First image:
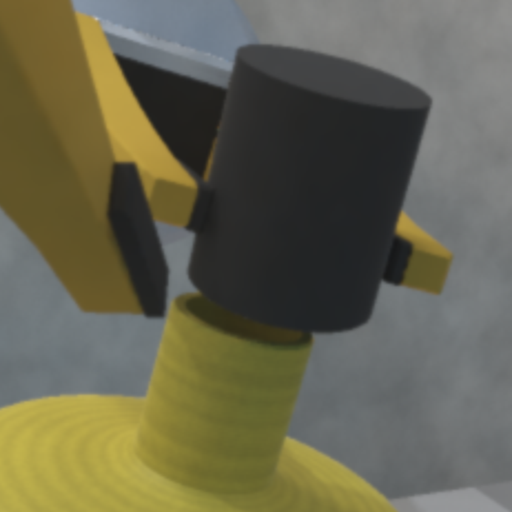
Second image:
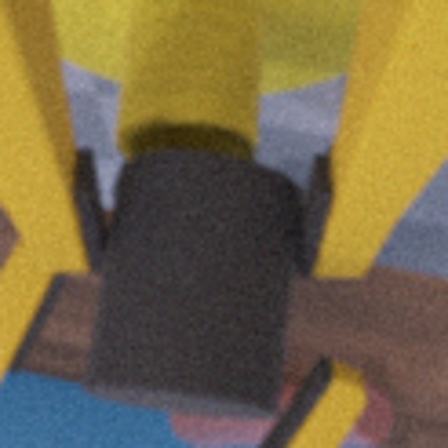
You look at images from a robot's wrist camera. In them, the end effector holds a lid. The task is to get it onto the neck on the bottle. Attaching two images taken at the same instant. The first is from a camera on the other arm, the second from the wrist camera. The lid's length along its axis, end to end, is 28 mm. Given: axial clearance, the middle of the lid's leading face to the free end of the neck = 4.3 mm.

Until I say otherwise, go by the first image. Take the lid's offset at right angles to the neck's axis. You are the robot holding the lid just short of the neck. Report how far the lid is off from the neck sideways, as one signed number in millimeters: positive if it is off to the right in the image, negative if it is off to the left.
+3 mm

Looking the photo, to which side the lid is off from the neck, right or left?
Right

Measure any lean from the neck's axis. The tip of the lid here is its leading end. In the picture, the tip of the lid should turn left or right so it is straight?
left

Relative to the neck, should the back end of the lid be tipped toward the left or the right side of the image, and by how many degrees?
Toward the right side, 1.7 degrees

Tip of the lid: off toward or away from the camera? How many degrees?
Away, 6.4°
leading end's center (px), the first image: (280, 291)
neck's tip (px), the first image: (244, 318)
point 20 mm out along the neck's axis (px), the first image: (287, 163)
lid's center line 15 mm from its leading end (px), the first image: (309, 178)
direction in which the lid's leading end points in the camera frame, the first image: [-0.25, 0.90, 0.34]
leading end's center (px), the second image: (210, 183)
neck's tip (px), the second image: (185, 151)
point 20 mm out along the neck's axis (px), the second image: (172, 301)
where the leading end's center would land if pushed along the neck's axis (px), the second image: (213, 153)
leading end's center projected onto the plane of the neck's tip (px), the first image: (271, 323)

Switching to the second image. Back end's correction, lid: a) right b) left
a

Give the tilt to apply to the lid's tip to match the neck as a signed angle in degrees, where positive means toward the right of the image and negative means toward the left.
-3.4°
